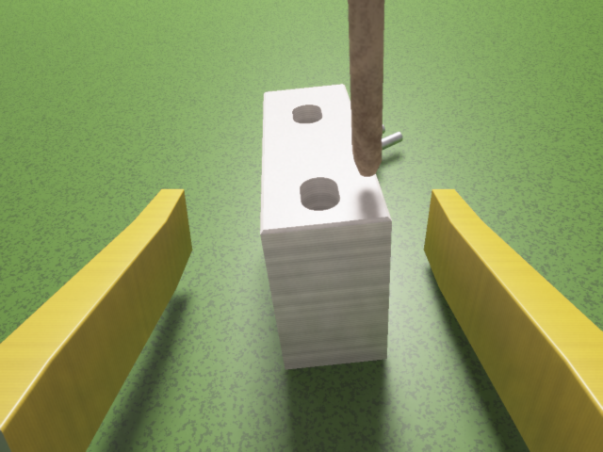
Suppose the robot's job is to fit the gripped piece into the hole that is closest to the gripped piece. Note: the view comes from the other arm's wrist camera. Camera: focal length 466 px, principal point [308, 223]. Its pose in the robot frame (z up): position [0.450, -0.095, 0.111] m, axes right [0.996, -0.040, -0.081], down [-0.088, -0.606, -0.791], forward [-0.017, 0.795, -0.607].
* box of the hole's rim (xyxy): [299, 177, 340, 211]
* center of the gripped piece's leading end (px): [366, 169]
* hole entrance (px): [319, 193]
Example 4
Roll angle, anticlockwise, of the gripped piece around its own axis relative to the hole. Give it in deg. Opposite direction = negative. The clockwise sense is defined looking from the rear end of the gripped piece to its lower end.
-3
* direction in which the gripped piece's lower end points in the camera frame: [0.08, 0.79, 0.61]
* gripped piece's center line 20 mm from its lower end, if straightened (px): [366, 86]
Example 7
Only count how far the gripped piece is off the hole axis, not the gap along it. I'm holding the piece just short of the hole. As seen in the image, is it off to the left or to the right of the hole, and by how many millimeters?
To the right, 11.3 mm
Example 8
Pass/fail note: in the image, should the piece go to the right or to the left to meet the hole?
To the left
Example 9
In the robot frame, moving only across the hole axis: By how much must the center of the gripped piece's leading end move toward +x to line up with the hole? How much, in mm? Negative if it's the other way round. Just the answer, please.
-11.5
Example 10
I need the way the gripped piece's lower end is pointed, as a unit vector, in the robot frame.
[0.00, 0.00, -1.00]
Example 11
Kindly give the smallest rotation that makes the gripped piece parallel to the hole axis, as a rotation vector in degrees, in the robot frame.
[0, 0, 0]
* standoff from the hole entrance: 4.4 mm
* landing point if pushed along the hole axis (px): [366, 185]
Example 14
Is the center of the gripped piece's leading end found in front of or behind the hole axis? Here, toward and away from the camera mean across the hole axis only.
behind
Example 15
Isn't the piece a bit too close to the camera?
No
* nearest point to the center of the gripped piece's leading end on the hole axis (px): [318, 177]
